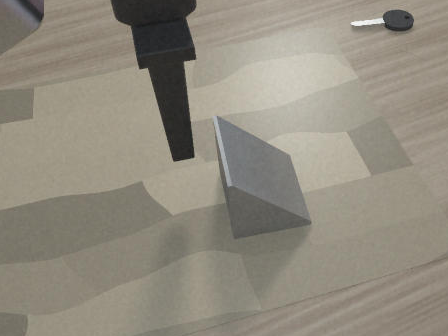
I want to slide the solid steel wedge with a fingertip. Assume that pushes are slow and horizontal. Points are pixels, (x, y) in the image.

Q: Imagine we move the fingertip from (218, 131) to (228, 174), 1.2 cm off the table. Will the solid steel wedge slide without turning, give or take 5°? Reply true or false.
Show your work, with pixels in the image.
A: In the image, it goes mostly down.
The center of mass is at (251, 180). Projected to the push's height, it's at (251, 185).
The push's line passes left of the center of mass.
Pushing down, left of the center of mass, turns it counterclockwise.
Answer: false
